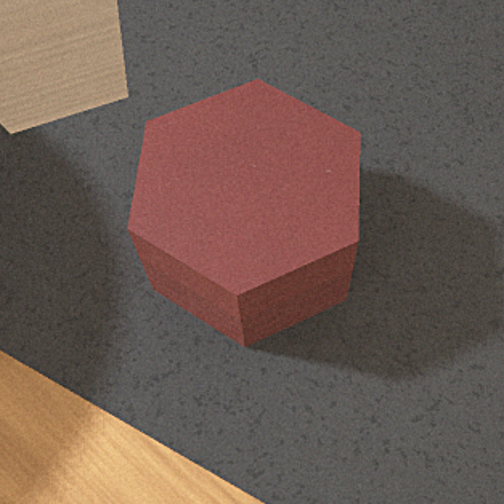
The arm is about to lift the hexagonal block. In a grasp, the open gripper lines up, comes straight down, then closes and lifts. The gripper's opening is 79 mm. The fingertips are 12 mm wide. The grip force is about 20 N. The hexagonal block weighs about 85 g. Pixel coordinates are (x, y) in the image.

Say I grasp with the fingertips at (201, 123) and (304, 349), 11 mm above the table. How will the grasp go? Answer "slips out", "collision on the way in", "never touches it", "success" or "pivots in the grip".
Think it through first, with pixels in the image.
Way in: clear.
The fingers overlap it by 24 mm from their tips.
Width at the pads: 56 mm
Once gripped, the pads press on it head-on.
Weight: about 85 g
Center of mass: (251, 215), 1 mm horizontally from the middle of where it's gripped
The pads can hold that.
Answer: success
